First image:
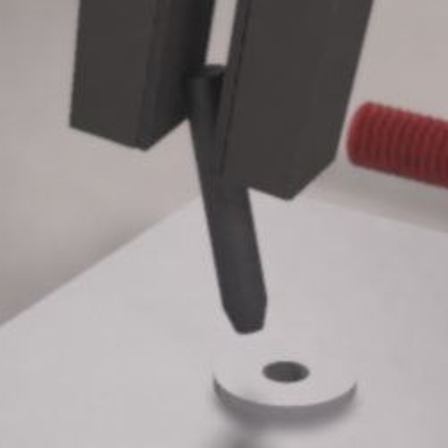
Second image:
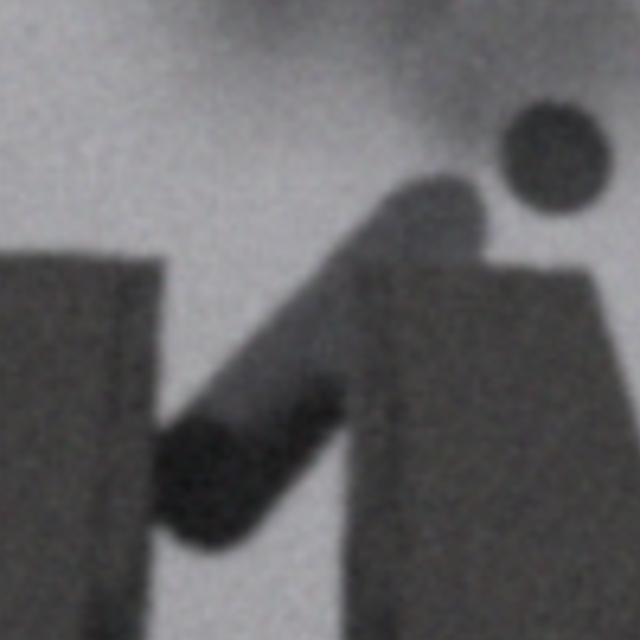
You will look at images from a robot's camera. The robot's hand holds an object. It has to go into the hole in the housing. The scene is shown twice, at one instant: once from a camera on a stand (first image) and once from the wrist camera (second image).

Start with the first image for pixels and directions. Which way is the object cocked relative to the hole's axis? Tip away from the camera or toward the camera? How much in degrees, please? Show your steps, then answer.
If it were straight, the object would be seen about 63° from end-on
It's seen about 69° from end-on
Its rear end leans 69 - 63 = 6° away from the camera, so its tip points toward the camera
Answer: Toward, 6 deg

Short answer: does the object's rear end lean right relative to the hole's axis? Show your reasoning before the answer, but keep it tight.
Tip at x=249, y=328
30 mm back along its center line: x=203, y=75
If it were straight, that would be at x=257, y=80
The difference has a component of 53.8 px left
At about 9.26 px/mm, that's 53.8 / 9.26 = 5.8 mm
Its rear end leans asin(5.8 / 30) = 11° that way, so its tip points right
Answer: No
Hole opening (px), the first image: x=285, y=371
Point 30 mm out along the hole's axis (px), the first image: x=294, y=126
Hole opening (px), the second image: x=555, y=159
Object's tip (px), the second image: x=453, y=210
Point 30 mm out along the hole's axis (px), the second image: x=499, y=434
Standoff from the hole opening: 4.9 mm
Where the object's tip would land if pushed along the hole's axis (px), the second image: x=464, y=171
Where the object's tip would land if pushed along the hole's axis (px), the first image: x=248, y=367

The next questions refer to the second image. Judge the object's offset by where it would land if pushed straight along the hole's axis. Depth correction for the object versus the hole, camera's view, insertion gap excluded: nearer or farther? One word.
nearer

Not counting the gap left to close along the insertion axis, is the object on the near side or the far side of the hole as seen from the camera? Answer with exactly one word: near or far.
far

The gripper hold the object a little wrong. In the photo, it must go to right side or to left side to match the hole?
Right side
